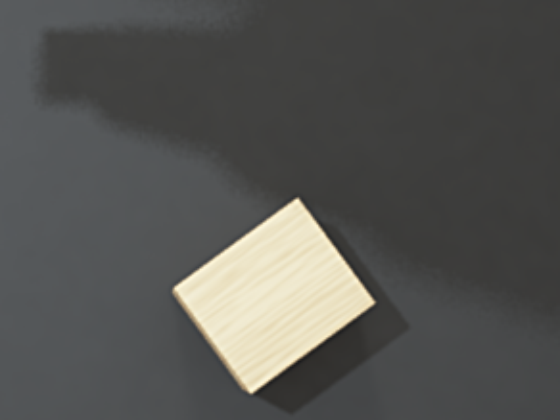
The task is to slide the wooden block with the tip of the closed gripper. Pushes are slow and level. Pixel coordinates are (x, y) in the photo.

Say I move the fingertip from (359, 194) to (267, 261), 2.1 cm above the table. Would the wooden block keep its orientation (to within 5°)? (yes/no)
no
